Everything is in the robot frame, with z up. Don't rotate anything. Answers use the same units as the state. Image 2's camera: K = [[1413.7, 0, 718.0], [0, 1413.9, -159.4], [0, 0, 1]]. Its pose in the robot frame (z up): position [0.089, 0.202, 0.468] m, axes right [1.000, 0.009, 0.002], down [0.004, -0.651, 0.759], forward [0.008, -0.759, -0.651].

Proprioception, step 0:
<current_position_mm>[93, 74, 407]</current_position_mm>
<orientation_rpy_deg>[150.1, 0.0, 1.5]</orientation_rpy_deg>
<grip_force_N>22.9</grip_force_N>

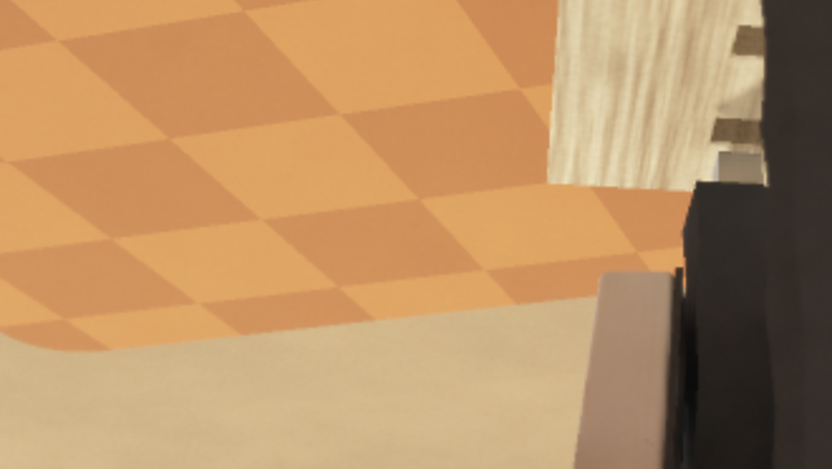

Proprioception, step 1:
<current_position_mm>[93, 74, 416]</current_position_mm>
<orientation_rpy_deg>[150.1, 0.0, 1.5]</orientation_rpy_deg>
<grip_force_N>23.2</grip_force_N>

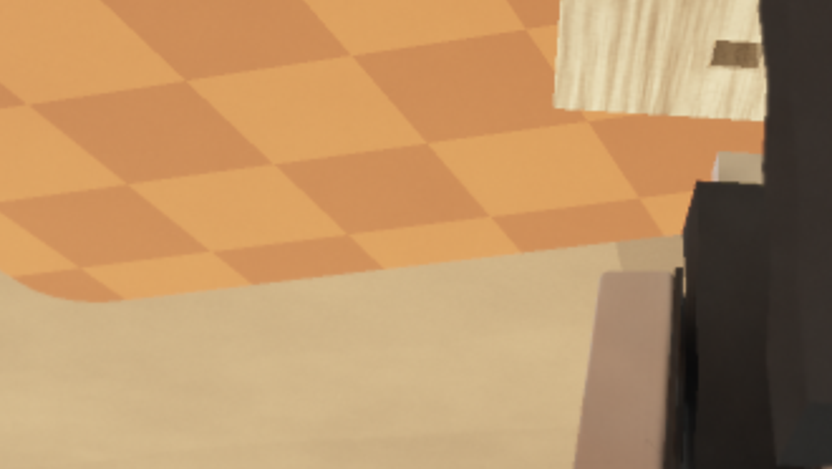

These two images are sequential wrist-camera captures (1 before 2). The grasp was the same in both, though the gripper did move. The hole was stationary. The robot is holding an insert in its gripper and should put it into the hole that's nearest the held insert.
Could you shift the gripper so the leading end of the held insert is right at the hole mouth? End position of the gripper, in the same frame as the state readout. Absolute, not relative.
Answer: [93, 76, 405]
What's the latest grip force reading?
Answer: 23.2 N
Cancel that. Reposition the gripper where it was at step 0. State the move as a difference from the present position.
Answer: [0, 0, -9]
